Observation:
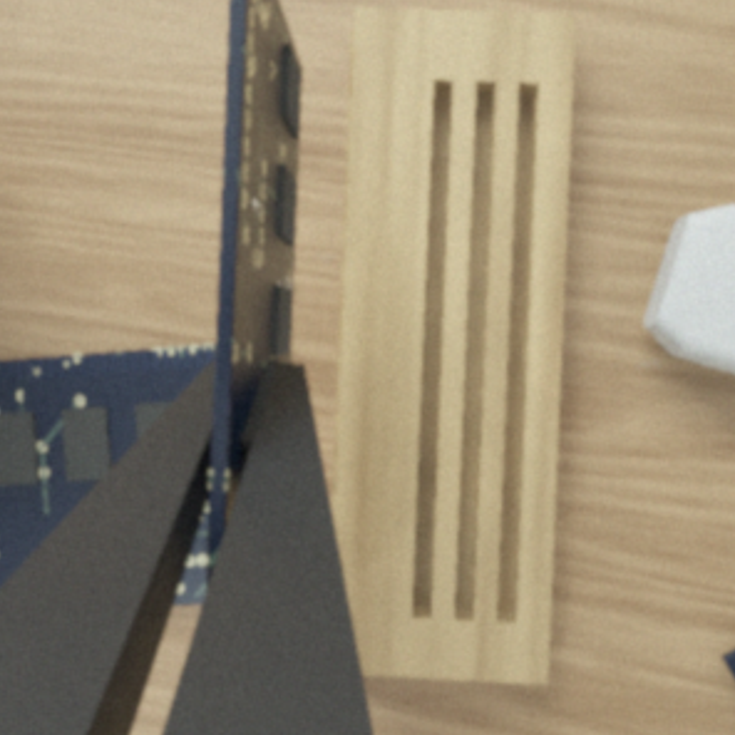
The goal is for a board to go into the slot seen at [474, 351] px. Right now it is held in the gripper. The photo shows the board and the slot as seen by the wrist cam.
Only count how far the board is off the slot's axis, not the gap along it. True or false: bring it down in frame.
False
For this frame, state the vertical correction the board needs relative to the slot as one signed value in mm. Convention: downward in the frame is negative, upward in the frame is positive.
+3.4 mm
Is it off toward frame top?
No
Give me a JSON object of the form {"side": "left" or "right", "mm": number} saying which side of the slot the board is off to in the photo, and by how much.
{"side": "left", "mm": 28.9}
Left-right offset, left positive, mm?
28.9 mm
